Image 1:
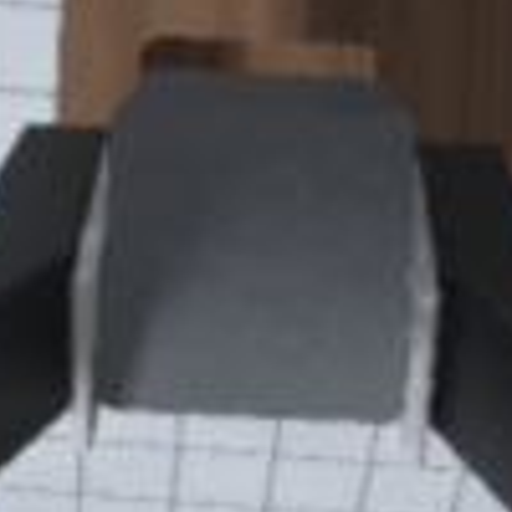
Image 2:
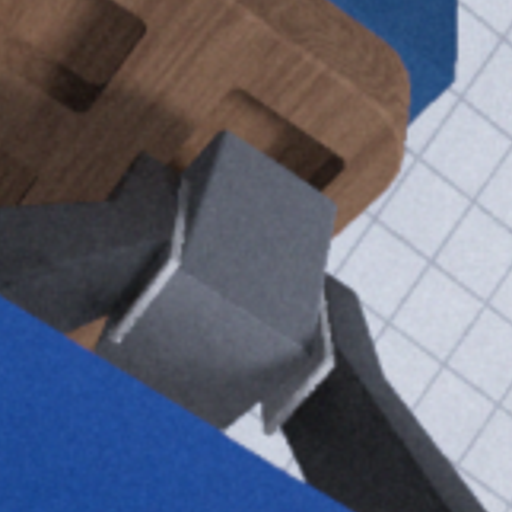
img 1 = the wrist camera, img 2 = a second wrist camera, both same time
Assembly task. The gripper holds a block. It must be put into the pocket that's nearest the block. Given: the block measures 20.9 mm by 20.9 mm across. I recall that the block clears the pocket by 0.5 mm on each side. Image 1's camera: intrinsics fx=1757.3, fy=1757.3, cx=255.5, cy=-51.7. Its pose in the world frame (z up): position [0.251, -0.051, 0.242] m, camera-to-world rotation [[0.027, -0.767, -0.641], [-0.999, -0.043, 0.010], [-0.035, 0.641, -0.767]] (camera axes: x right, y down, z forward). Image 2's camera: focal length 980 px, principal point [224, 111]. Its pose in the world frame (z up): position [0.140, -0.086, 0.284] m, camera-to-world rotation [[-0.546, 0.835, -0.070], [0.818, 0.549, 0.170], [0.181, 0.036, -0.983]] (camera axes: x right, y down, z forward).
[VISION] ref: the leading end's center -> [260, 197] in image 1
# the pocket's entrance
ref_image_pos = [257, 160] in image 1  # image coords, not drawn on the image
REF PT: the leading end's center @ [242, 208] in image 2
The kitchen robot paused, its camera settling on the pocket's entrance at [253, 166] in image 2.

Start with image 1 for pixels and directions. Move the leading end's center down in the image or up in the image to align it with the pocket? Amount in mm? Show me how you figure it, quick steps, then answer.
Leading end at [260, 197], pocket at [257, 160]
Gap along the axis ≈ 12.0 mm
Pushed straight in, it lands at [260, 175]
Its miss has a component of 14.9 px down in the image
Scale that way ≈ 10.97 px/mm
Offset = 14.9 / 10.97 = 1.4 mm
=> up, 1.4 mm
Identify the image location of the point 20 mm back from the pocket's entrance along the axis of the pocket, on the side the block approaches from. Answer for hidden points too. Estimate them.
[255, 196]
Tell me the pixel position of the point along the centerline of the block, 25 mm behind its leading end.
[257, 254]
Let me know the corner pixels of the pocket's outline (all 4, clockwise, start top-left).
[142, 34], [383, 46], [372, 286], [131, 275]
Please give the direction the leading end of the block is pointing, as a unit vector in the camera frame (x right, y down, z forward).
[0.01, -0.02, 1.00]
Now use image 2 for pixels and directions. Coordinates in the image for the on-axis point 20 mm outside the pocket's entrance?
[228, 250]
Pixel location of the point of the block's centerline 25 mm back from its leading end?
[205, 332]
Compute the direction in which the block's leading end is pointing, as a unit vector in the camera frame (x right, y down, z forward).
[0.20, -0.55, 0.81]
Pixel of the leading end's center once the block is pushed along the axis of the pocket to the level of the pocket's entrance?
[256, 160]
